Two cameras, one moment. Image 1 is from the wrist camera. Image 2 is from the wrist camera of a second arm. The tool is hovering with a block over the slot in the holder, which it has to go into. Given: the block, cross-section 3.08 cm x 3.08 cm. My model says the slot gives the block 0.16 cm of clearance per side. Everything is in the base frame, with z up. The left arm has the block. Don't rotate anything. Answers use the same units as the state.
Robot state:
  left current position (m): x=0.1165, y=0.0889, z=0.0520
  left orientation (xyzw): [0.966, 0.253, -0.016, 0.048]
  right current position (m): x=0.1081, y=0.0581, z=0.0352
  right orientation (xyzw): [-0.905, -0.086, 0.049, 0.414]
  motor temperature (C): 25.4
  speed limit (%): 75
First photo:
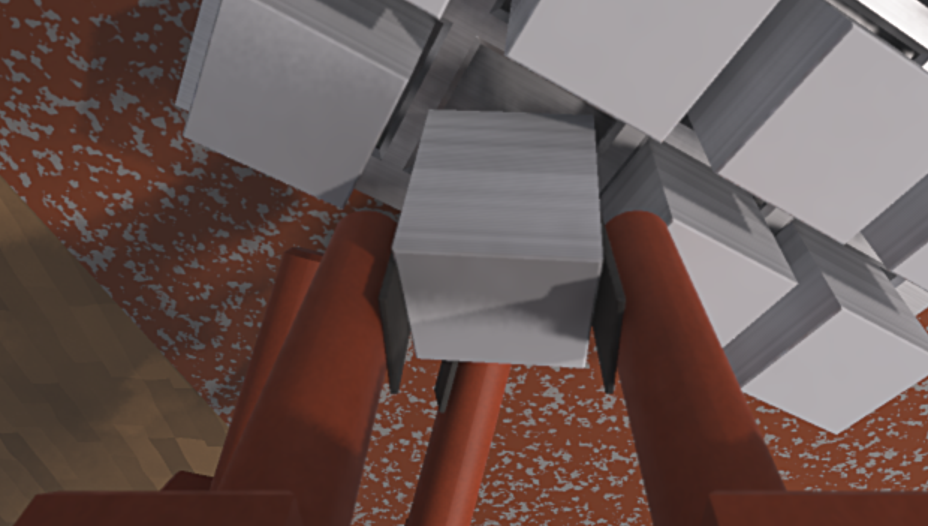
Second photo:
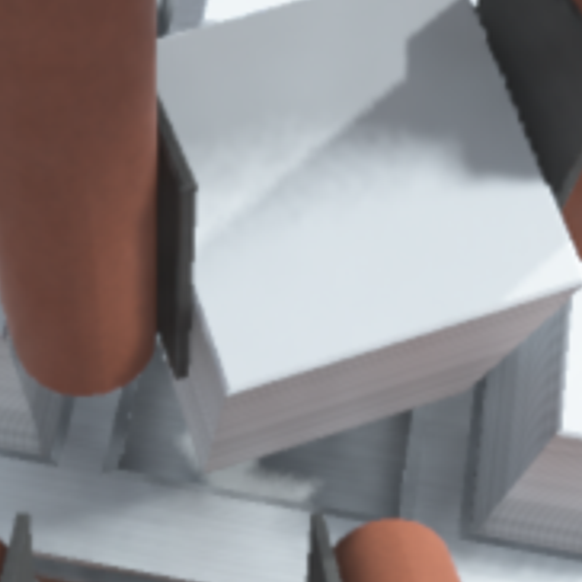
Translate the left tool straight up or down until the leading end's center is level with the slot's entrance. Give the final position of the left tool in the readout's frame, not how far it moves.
x=0.1165, y=0.0889, z=0.0400
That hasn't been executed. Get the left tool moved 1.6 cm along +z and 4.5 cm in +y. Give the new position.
x=0.1165, y=0.1339, z=0.0680
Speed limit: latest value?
75%
